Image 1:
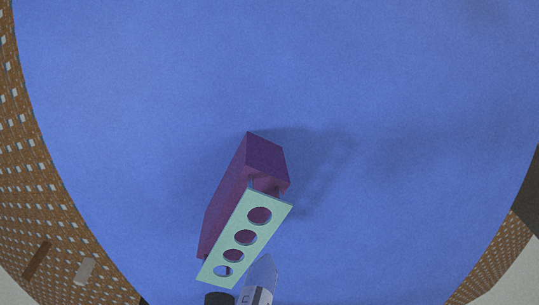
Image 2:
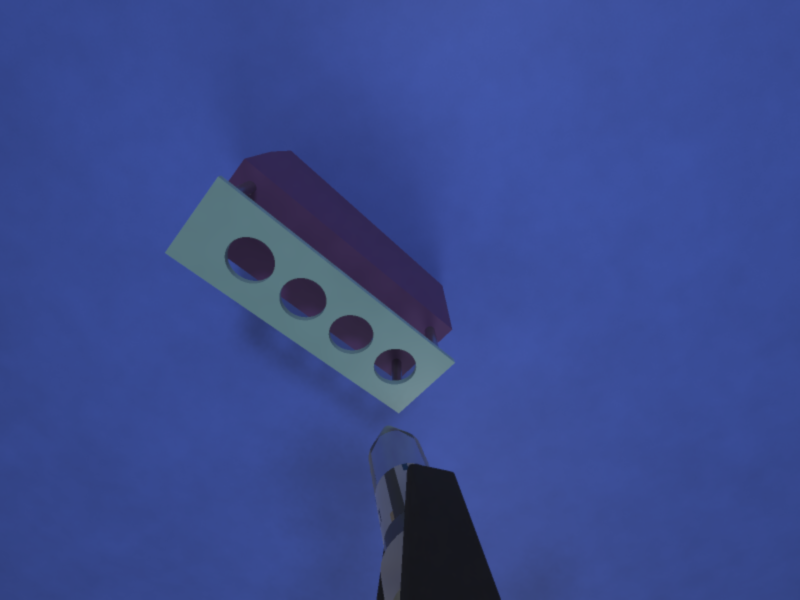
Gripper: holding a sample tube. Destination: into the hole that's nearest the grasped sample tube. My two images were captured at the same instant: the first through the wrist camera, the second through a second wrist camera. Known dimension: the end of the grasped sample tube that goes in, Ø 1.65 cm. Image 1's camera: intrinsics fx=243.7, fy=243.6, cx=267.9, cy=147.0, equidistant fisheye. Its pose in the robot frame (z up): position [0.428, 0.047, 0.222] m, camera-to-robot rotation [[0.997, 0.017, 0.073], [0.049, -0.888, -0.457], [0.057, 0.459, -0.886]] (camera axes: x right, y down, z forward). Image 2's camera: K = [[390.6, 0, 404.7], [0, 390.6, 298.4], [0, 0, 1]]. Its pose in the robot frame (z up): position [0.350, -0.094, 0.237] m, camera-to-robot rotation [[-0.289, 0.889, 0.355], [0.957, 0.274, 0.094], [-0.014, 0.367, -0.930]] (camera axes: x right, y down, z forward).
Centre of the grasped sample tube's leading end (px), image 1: x=267, y=255
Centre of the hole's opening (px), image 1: x=259, y=216
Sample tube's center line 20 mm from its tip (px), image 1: x=261, y=279
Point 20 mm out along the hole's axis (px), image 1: x=261, y=235
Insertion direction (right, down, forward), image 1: [-0.09, -0.40, 0.91]
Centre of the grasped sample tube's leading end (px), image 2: x=388, y=430
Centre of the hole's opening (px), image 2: x=395, y=367
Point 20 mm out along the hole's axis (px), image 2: x=396, y=397
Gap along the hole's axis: 35.2 mm
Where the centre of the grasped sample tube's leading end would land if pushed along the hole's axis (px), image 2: x=387, y=371
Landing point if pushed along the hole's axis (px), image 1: x=263, y=219
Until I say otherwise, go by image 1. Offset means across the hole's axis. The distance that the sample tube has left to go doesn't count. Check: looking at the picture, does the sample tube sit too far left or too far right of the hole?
Too far right
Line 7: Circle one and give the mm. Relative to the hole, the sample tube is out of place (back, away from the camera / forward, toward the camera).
Back, away from the camera, 2.7 mm
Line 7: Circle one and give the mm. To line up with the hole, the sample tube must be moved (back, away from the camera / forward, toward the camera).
Forward, toward the camera, 2.7 mm
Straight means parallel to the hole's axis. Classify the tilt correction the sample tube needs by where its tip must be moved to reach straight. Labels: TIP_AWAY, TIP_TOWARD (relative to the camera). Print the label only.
TIP_TOWARD
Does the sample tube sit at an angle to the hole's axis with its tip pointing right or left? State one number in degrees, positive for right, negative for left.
15
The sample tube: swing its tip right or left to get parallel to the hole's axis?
Left
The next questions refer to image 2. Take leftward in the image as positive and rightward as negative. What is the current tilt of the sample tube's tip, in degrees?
9°
